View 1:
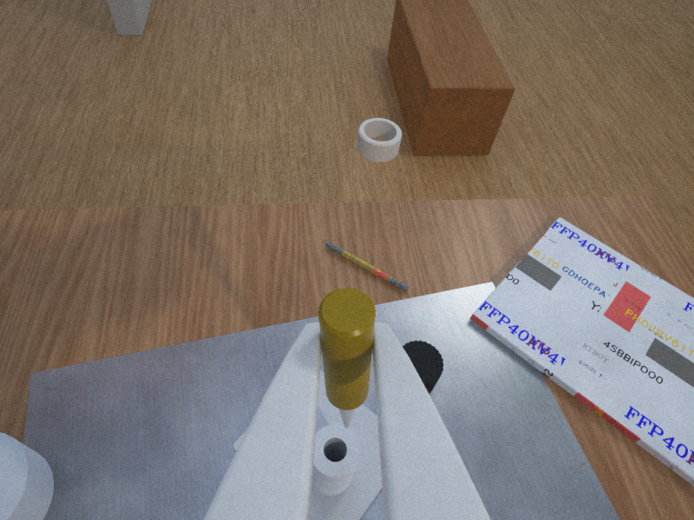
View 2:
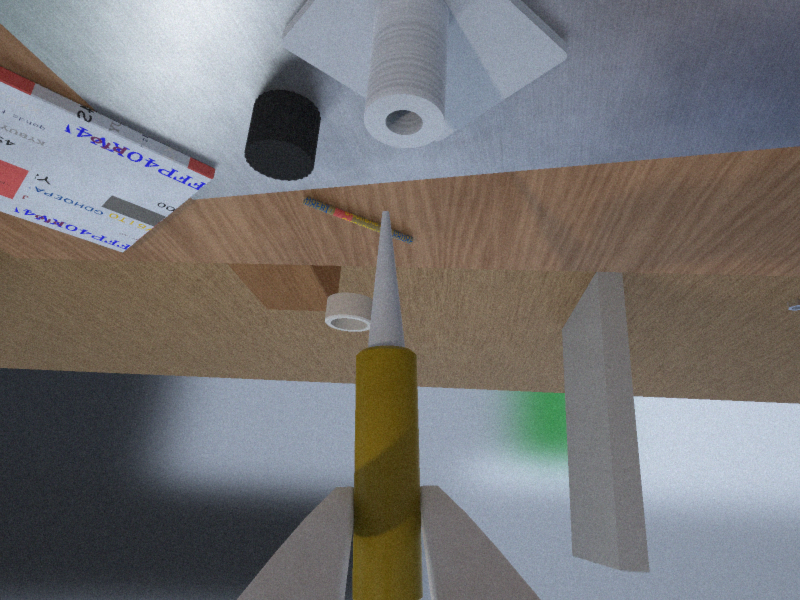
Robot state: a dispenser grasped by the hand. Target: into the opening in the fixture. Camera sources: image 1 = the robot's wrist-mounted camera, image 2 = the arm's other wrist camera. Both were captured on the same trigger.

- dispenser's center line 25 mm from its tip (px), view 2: (386, 295)
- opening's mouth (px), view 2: (404, 122)
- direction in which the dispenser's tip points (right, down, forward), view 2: [-0.01, -0.93, 0.36]
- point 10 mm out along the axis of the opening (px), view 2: (402, 150)
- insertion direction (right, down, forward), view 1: [-0.08, 0.60, 0.80]
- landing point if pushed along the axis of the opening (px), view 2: (393, 125)
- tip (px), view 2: (385, 212)
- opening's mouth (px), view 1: (335, 449)
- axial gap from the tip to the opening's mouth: 30.0 mm
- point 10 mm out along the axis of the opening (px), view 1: (336, 443)
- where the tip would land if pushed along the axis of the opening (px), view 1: (342, 446)
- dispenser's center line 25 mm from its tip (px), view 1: (347, 405)

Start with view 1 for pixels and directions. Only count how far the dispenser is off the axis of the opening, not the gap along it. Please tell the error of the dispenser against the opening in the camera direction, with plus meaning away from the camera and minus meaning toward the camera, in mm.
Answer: +2.3 mm

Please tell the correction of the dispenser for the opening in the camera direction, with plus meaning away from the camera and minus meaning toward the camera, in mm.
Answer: -2.3 mm
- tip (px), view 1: (347, 426)

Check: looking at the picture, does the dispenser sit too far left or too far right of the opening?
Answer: Too far right

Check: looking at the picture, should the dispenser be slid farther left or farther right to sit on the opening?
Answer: Farther left

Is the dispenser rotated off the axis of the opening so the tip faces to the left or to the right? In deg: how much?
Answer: 4 deg right

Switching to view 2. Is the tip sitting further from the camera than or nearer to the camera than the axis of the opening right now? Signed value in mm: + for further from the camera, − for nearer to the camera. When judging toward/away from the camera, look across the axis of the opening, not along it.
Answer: 1.7

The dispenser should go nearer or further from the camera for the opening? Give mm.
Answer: Nearer, 1.7 mm.

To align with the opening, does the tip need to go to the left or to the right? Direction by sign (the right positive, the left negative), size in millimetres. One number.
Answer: 3.2

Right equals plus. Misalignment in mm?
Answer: -3.2 mm
